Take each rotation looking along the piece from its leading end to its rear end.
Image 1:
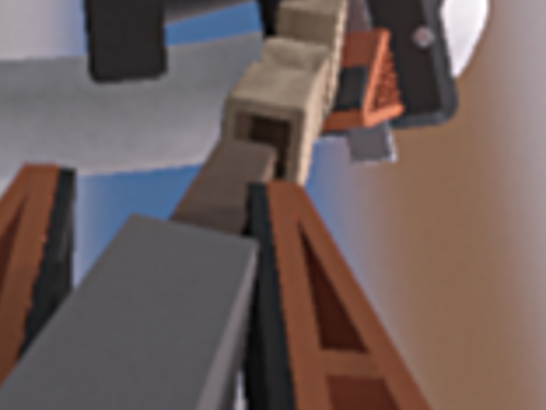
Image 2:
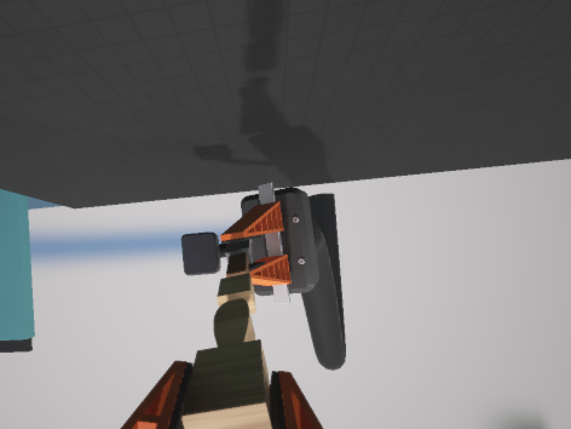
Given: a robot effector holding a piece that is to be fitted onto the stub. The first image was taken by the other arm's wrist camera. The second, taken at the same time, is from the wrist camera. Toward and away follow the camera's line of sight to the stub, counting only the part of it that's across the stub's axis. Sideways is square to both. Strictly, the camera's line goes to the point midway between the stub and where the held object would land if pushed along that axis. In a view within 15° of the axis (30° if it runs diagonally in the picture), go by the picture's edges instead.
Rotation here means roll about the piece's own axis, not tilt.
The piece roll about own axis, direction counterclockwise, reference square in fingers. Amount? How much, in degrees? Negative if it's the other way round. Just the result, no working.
-18

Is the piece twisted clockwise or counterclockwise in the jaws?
clockwise
